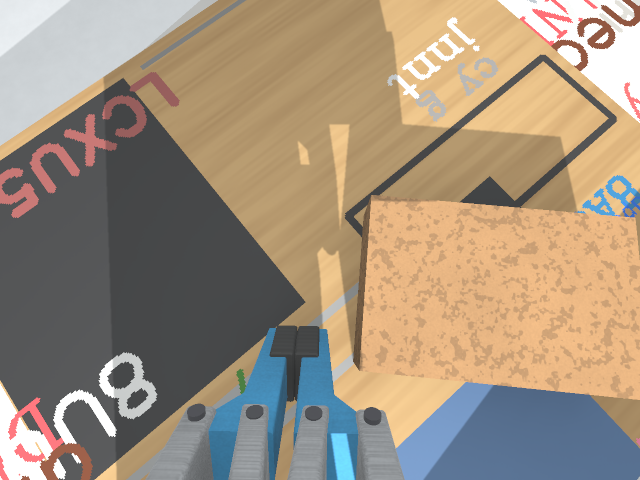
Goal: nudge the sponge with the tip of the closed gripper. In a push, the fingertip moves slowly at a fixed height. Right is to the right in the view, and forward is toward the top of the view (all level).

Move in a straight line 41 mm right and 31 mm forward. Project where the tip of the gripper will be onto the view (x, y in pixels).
(401, 267)

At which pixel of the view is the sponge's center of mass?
(486, 293)

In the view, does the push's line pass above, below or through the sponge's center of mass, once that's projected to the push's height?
Above it

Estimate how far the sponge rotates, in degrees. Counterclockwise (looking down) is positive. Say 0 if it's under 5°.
-8

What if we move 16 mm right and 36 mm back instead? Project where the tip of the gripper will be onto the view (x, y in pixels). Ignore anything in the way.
(339, 451)
